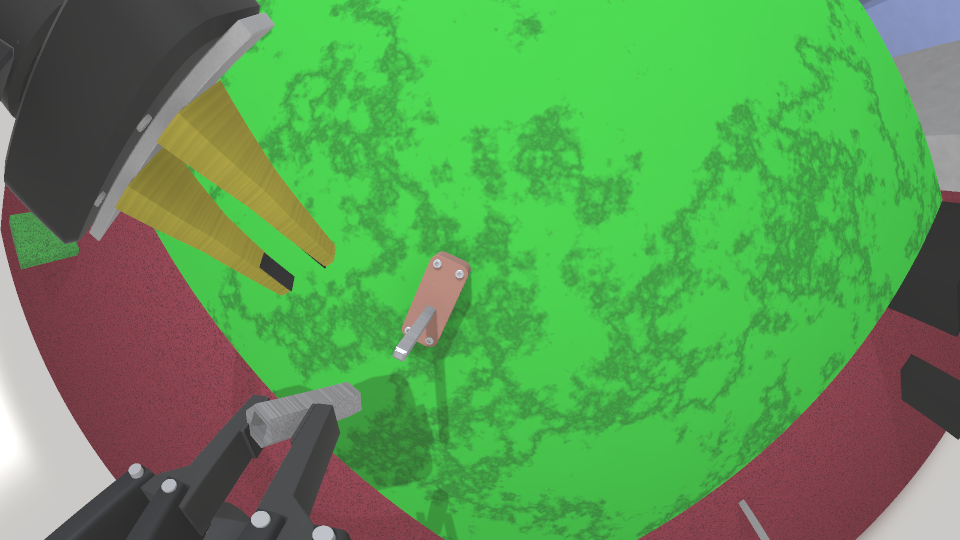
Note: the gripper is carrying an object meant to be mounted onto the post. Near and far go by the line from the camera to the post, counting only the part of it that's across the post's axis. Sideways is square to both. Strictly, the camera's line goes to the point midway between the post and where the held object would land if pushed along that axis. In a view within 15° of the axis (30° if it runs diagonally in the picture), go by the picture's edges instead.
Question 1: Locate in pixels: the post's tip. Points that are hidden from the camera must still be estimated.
[399, 355]
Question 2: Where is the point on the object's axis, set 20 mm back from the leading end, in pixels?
[313, 410]
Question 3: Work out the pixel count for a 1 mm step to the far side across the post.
1.7
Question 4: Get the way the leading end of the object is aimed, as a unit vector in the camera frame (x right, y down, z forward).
[0.32, 0.09, 0.94]
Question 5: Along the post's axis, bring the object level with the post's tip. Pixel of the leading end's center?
[385, 352]
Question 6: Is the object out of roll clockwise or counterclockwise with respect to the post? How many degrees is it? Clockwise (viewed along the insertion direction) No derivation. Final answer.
clockwise, 1 deg
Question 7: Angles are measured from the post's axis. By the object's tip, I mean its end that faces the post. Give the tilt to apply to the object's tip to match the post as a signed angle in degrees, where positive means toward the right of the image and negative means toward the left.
-21°
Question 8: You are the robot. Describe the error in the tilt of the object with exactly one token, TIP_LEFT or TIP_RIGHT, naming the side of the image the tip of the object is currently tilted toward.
TIP_RIGHT
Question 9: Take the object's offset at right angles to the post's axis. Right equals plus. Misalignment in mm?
-6.2 mm
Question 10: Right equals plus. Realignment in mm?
6.2 mm
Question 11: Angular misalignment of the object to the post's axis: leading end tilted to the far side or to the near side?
far side
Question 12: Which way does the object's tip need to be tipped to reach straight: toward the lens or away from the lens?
Toward the lens, by 5°.
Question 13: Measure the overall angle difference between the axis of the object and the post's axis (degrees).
22 deg
